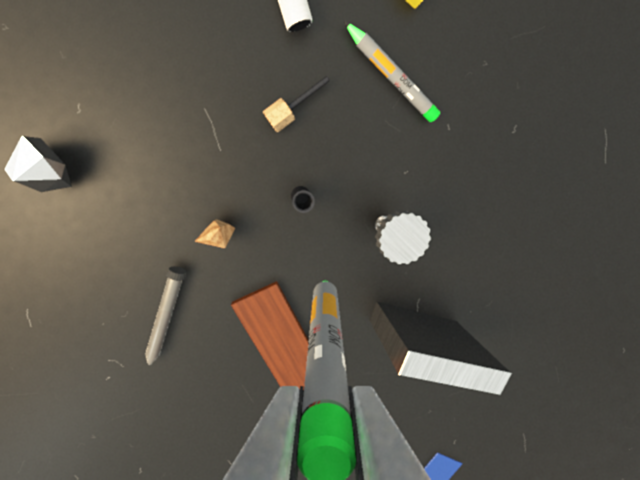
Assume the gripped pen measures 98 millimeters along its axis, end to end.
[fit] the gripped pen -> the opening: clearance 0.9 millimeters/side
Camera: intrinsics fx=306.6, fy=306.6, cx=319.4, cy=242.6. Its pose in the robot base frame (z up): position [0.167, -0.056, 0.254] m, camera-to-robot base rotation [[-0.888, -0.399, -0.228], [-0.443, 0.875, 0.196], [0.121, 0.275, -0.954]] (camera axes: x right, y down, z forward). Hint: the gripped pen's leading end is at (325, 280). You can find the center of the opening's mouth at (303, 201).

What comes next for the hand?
Swing the gripped pen's back end 8° right and 4° down in the image, pivoting on its leading end. Move the gripped pen 4 mm left and 26 mm up in the image. Then push it straight in.

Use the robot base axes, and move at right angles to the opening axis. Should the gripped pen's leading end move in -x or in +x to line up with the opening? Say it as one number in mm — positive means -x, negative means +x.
-15

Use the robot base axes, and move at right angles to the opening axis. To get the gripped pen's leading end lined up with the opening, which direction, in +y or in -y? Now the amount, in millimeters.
-y, 21 mm

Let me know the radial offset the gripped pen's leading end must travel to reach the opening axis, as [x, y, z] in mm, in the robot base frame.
[15.0, -21.1, 0.0]

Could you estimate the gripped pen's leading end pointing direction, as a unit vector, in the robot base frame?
[-0.16, 0.01, -0.99]

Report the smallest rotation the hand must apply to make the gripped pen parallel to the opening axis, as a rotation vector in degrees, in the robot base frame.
[-1, -9, 0]
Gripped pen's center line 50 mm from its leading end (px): (325, 330)
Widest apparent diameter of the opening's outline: 17 px
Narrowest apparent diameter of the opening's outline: 16 px
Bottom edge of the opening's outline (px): (303, 210)
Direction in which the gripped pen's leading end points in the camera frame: [0.01, -0.20, 0.98]
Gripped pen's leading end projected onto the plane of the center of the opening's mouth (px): (309, 235)
